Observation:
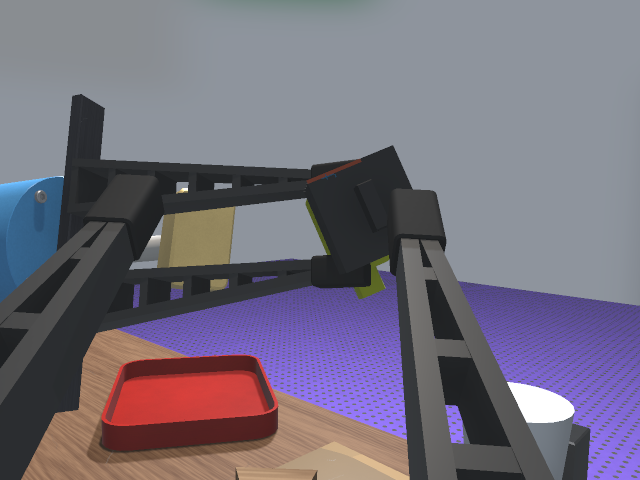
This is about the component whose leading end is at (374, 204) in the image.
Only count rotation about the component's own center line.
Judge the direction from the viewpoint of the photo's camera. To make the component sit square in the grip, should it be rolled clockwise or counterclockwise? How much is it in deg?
24° clockwise
